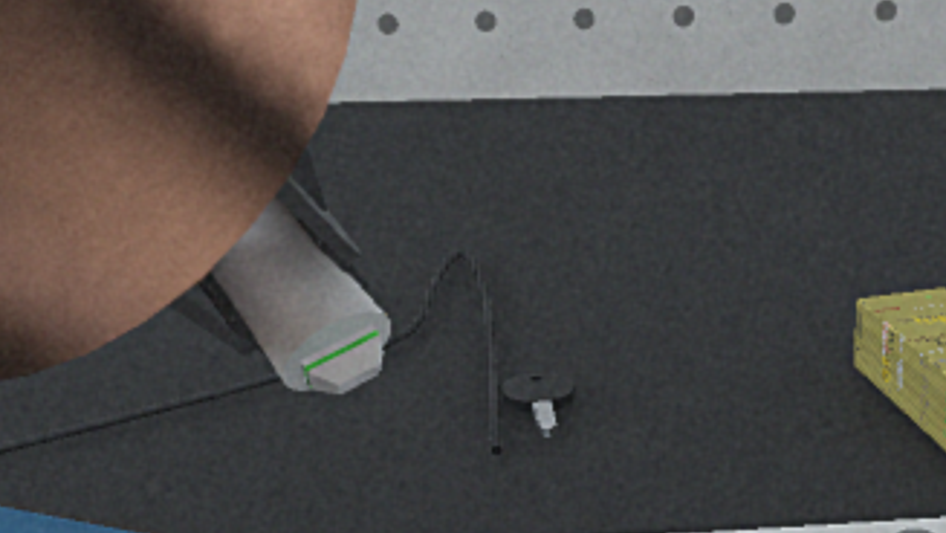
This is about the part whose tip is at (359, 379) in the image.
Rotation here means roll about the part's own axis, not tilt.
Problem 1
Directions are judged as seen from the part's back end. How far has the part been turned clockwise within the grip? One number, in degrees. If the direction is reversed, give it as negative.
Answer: -23.8
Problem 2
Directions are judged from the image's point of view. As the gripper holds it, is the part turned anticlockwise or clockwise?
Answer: Clockwise
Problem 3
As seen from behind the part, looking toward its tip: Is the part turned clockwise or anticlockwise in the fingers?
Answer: Anticlockwise
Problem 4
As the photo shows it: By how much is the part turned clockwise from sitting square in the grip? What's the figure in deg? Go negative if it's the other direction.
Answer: 23.8
